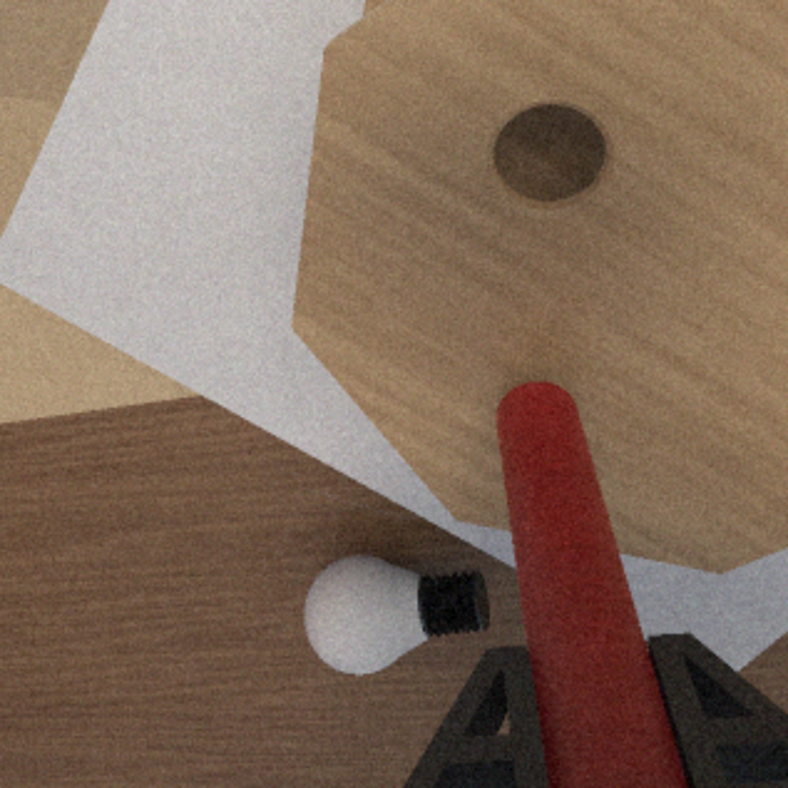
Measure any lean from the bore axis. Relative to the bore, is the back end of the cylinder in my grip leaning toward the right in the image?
Yes
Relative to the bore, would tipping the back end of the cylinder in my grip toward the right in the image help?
No
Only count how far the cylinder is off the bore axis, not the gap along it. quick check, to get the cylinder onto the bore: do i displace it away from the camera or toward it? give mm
toward the camera, 37.8 mm
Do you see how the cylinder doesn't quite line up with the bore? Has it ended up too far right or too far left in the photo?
It's ended up too far left.
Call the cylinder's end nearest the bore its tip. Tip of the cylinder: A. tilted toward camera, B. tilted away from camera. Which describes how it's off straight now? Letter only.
B
